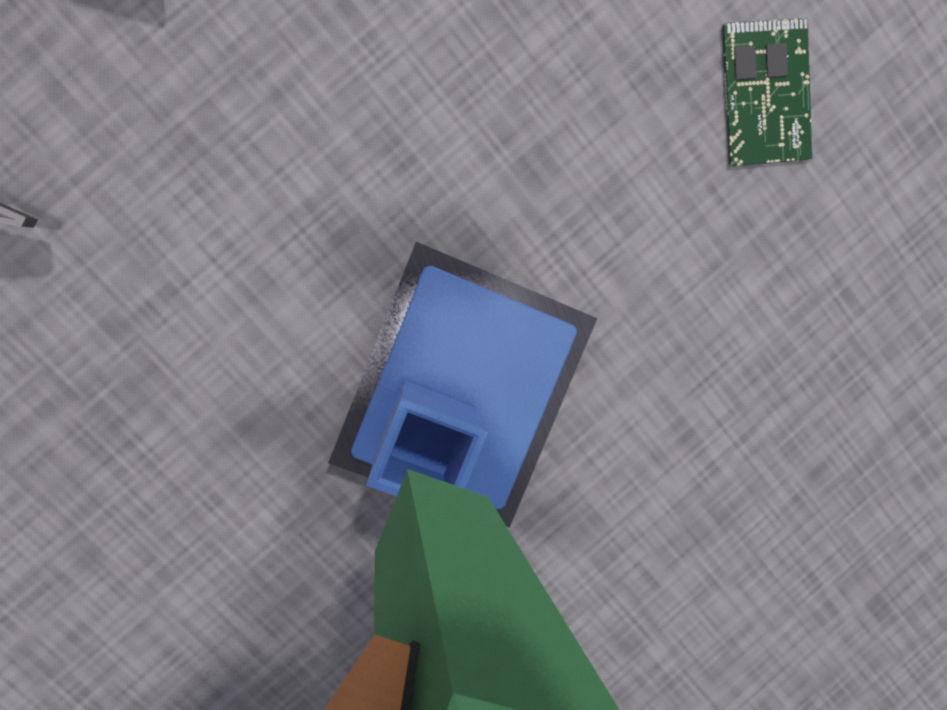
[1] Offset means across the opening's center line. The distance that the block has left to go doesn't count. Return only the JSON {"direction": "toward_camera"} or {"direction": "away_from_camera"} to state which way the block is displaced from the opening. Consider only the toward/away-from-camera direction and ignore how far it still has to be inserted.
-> {"direction": "away_from_camera"}

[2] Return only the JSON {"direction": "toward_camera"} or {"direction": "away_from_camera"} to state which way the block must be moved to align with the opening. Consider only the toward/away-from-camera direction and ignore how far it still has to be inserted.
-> {"direction": "toward_camera"}

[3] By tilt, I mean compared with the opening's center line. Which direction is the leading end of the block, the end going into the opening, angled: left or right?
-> left

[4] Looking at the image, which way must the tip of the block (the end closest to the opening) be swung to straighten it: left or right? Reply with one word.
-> right
